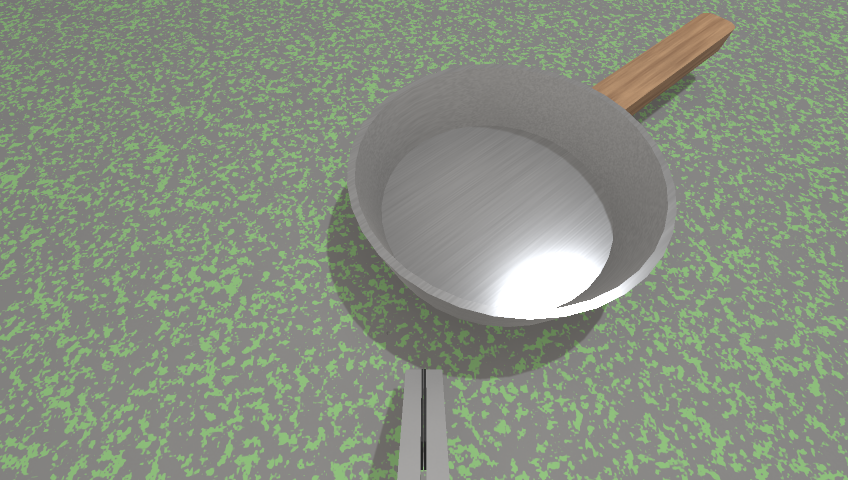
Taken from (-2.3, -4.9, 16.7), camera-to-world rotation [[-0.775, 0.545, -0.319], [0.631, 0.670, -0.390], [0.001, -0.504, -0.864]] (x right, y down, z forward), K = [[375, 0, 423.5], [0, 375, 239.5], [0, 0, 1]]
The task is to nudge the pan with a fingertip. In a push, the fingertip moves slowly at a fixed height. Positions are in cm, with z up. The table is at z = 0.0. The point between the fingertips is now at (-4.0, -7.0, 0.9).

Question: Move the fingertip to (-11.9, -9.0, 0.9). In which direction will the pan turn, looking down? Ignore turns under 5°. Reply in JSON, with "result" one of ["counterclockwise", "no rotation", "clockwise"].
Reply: {"result": "counterclockwise"}

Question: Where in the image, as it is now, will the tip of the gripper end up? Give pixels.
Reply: (522, 239)

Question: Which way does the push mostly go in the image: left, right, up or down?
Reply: up

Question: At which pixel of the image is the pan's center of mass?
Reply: (512, 186)
